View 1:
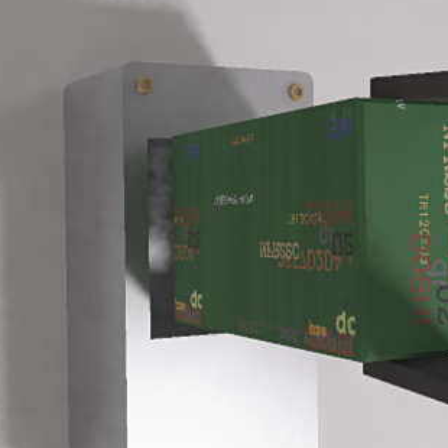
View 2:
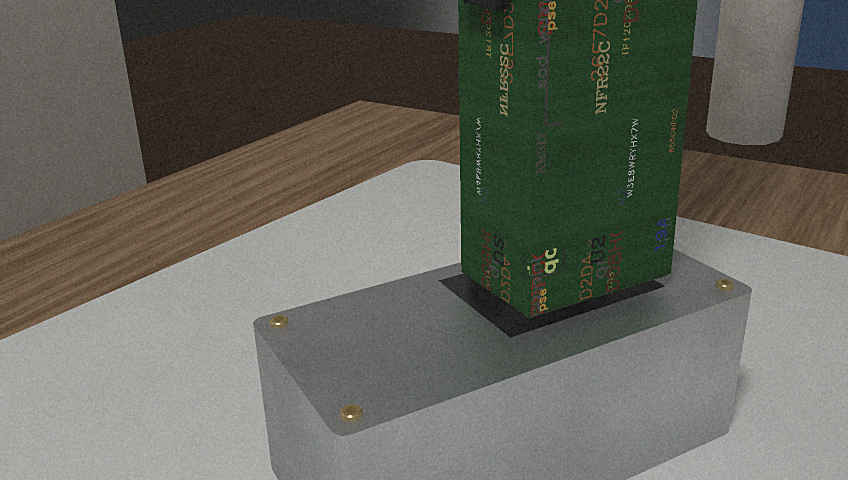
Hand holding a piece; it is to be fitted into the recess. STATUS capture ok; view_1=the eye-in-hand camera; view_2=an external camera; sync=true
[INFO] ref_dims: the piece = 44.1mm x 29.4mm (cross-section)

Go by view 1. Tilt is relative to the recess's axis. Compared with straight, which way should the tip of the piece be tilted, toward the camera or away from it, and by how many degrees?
Toward the camera, 2°

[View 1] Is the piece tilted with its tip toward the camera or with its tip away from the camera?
It's tilted 2° with its tip away from the camera.

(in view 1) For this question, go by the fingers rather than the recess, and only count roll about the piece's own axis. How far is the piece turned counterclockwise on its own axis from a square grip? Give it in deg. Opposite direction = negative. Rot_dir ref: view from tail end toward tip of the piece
0

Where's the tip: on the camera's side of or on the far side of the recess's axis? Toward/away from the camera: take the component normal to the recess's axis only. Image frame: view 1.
Far side

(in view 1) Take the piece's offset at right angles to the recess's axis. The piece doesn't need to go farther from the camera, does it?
No, it doesn't.
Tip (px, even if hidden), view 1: [227, 227]
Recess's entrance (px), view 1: [211, 236]
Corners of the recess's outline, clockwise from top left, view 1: [147, 137], [269, 140], [271, 329], [150, 339]
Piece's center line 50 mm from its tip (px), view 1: [334, 227]
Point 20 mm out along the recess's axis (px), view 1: [250, 238]
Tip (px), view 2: [564, 275]
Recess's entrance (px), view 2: [550, 283]
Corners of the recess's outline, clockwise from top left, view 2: [438, 280], [582, 240], [665, 286], [510, 337]
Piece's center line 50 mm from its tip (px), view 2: [573, 81]
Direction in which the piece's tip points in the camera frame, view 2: [0.03, 0.92, 0.39]
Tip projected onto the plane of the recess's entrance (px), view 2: [564, 286]
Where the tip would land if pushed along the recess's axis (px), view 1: [222, 227]
